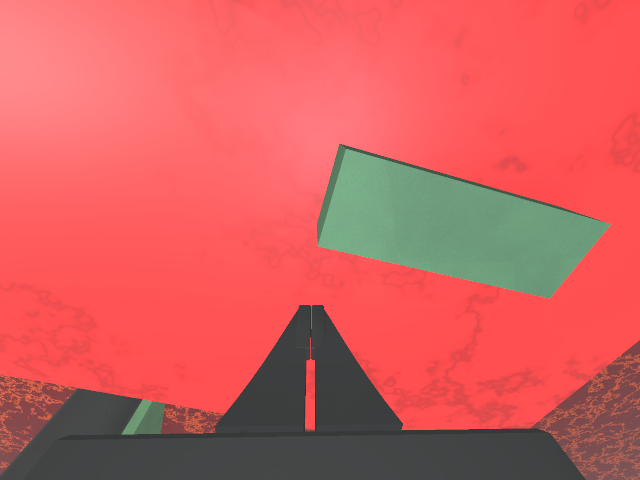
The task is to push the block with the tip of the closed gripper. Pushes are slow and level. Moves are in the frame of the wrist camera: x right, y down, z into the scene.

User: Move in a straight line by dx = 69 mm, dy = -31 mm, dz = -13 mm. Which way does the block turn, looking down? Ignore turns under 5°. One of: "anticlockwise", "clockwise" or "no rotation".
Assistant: anticlockwise

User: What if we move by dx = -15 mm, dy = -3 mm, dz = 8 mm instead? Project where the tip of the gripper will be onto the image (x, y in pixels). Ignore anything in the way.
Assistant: [285, 300]

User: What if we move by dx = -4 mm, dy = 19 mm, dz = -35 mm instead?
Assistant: [298, 386]

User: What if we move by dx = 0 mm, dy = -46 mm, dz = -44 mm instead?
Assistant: [306, 214]

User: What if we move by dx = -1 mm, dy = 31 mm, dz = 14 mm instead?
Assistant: [310, 356]
